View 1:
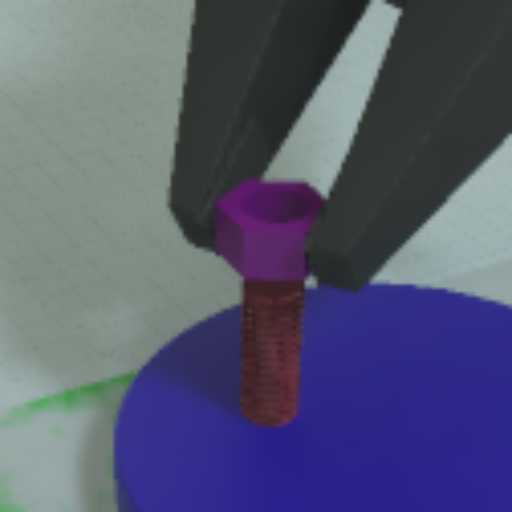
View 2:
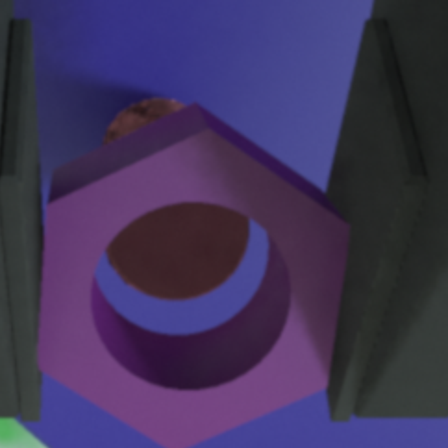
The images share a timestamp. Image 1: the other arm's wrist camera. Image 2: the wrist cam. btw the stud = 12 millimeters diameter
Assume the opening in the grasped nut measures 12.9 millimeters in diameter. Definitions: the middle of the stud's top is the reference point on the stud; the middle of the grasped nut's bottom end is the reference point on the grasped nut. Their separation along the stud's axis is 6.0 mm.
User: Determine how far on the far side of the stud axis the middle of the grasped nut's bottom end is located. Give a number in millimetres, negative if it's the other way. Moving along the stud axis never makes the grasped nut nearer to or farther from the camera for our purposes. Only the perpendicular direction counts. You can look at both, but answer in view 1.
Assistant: 0
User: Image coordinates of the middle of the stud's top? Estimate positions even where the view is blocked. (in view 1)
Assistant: (273, 282)
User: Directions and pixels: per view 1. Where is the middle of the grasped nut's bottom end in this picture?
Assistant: (274, 253)
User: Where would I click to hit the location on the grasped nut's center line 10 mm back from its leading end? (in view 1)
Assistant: (276, 206)
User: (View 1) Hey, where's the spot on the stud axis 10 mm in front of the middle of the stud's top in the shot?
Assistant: (275, 236)
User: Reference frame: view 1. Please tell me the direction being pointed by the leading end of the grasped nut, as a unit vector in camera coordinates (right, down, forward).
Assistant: [-0.05, 0.89, 0.46]
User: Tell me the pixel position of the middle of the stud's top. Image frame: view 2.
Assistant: (177, 233)
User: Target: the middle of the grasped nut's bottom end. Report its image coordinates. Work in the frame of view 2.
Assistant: (179, 252)
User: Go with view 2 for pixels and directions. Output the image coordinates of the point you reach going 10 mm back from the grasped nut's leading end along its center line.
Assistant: (190, 297)
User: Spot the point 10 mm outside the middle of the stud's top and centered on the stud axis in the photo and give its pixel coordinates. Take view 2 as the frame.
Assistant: (186, 273)
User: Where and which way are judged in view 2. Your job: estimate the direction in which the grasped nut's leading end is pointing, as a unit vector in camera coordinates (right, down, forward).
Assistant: [0.00, -0.32, 0.95]
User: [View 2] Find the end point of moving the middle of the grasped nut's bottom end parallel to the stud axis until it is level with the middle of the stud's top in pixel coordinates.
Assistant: (174, 229)
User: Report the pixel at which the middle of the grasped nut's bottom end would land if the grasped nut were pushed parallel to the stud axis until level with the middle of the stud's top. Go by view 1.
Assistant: (273, 280)
